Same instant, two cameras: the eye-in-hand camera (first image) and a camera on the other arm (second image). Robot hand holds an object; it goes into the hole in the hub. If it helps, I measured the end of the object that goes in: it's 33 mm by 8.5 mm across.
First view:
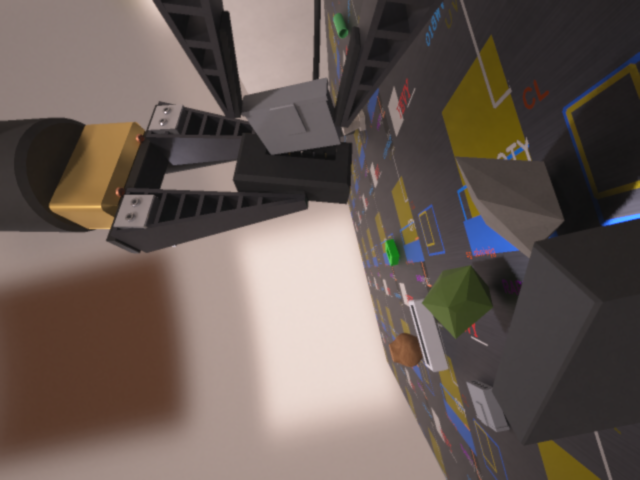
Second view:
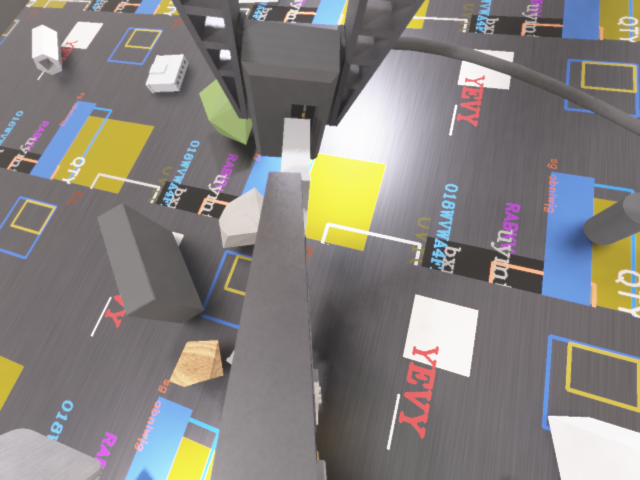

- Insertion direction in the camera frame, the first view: [-0.04, 0.36, 0.93]
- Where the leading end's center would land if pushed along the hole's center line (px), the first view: (305, 153)
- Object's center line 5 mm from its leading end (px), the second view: (296, 164)

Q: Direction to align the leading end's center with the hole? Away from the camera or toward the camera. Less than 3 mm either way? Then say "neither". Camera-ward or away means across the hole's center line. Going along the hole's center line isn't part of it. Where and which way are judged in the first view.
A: neither

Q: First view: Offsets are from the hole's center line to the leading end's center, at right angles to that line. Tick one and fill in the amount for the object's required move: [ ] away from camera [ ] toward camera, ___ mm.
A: Away from camera, 2.1 mm
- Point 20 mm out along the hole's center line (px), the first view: (300, 118)
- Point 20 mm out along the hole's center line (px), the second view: (300, 182)
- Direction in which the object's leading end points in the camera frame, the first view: [0.28, 0.36, 0.89]

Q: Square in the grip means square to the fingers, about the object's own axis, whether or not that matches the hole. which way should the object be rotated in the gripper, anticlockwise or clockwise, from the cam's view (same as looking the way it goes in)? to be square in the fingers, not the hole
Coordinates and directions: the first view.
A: anticlockwise

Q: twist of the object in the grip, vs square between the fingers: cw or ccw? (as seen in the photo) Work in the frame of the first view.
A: cw
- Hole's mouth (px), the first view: (301, 149)
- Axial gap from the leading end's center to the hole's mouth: 7.9 mm
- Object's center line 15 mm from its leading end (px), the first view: (293, 118)
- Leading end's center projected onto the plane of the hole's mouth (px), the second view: (297, 135)
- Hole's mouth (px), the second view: (302, 132)
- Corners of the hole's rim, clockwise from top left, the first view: (268, 138), (336, 145), (335, 160), (265, 154)

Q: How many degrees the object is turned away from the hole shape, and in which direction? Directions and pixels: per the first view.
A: 2° counterclockwise

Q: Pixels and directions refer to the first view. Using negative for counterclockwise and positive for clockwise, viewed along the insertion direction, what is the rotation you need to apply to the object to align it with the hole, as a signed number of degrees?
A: +2°

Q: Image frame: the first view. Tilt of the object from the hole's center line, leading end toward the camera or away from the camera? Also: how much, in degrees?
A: 1 degree toward
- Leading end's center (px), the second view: (296, 154)
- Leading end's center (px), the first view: (305, 142)

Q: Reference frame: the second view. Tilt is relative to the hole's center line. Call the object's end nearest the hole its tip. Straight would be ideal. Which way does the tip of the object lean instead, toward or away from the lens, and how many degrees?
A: Away from the lens, 18°
